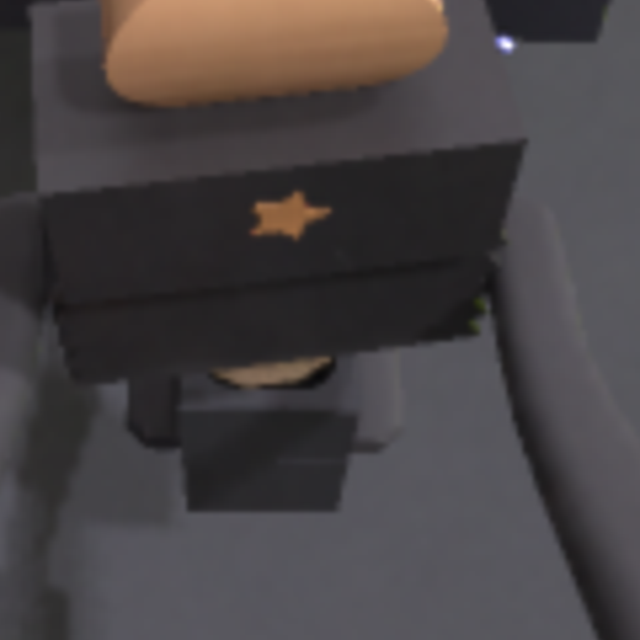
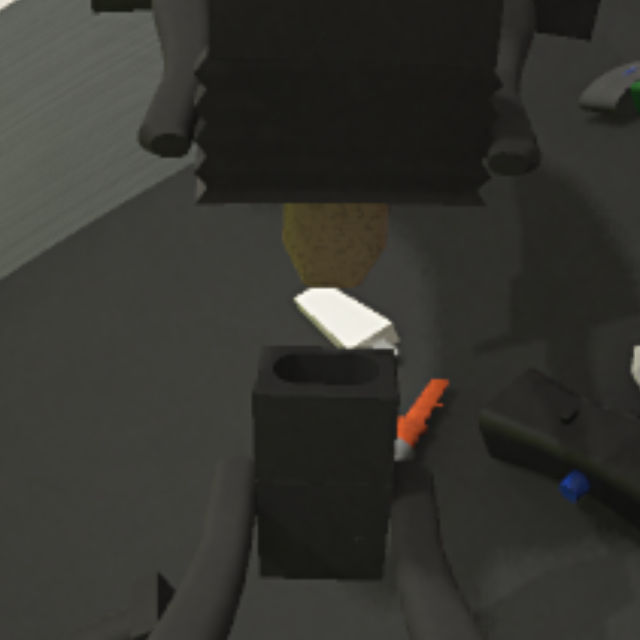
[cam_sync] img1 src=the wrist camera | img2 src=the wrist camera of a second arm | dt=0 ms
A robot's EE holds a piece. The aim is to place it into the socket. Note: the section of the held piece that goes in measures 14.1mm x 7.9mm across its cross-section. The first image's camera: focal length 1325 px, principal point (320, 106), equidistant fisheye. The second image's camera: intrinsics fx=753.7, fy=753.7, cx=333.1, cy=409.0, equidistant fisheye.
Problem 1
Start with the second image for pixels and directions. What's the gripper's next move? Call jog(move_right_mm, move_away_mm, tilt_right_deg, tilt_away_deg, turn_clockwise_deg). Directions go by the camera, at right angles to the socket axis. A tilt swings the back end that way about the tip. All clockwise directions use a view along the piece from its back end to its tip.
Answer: jog(-0.4, -6.1, -1, 1, 8)

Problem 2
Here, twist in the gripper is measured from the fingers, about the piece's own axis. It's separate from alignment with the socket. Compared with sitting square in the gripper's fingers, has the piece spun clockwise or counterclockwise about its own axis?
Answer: Counterclockwise
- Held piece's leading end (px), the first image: (267, 363)
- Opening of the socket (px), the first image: (269, 353)
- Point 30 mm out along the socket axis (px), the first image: (278, 210)
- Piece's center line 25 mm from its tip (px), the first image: (268, 233)
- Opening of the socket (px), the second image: (326, 368)
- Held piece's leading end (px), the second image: (332, 281)
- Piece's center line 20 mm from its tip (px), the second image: (340, 142)
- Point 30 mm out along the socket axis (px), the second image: (332, 156)
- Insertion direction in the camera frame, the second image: [-0.03, 0.84, 0.55]
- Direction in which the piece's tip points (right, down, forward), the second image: [-0.05, 0.83, 0.56]
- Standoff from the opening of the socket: 10.5 mm
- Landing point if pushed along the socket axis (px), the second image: (330, 347)
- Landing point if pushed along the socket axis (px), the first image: (265, 404)

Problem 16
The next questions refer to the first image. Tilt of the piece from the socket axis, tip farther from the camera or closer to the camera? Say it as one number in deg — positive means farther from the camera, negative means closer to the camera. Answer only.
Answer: -1
